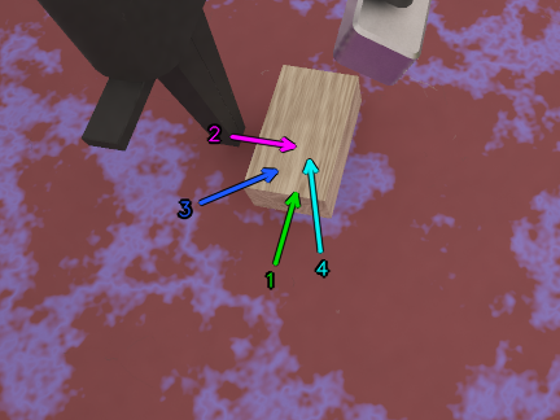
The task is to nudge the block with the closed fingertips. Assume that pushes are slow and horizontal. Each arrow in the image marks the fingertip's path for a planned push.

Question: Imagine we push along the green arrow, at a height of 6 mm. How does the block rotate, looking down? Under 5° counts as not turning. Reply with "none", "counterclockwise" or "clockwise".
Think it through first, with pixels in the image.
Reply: The push goes from (275, 263) to (295, 194).
In the image, it goes mostly up.
The center of mass is at (306, 140). Projected to the push's height, it's at (308, 145).
The push's line passes through the center of mass.
Pushing up, through the center of mass, slides it with almost no turn.
Answer: none
